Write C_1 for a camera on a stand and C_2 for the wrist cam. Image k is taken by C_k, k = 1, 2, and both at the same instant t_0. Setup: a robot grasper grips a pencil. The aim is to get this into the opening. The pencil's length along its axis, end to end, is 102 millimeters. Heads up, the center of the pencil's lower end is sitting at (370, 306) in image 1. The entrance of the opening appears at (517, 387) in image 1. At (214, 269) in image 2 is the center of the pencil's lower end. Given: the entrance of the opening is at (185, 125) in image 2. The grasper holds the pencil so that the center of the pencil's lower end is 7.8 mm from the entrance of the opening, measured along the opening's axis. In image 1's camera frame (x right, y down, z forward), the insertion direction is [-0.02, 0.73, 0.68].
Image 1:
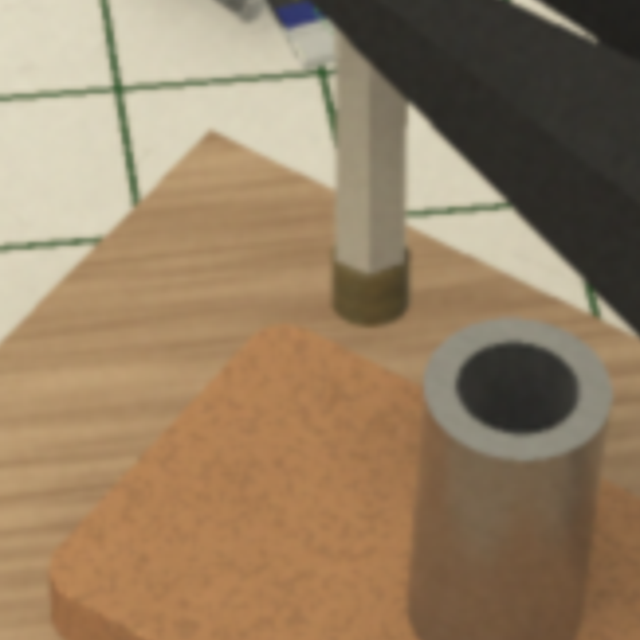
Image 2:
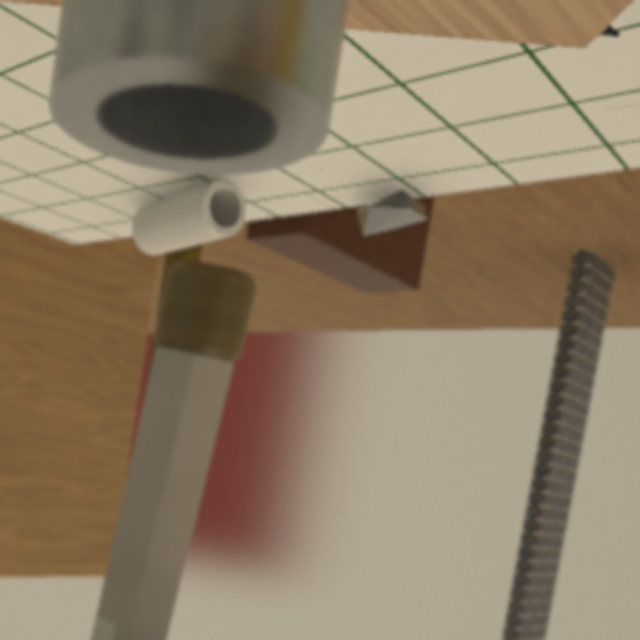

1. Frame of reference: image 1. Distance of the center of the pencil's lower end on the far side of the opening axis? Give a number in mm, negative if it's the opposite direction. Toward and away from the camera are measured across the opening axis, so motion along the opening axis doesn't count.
5.2
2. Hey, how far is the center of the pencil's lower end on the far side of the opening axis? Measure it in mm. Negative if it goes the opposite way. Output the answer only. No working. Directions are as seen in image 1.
5.2
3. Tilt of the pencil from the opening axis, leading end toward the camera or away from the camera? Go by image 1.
Toward
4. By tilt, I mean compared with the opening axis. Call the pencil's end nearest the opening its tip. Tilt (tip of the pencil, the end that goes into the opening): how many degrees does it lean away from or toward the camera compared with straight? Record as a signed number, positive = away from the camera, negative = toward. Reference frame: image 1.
-7°
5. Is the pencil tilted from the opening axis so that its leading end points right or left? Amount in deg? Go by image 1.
3° right
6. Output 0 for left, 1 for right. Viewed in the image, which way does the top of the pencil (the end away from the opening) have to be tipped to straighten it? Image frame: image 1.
1
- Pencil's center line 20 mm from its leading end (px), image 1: (371, 191)
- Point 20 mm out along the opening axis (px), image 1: (528, 287)
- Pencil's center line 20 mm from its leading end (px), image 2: (176, 435)
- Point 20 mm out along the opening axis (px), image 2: (153, 343)
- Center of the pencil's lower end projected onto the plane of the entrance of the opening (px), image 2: (225, 201)
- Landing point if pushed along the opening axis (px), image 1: (367, 345)
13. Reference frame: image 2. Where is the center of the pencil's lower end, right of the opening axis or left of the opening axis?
Right
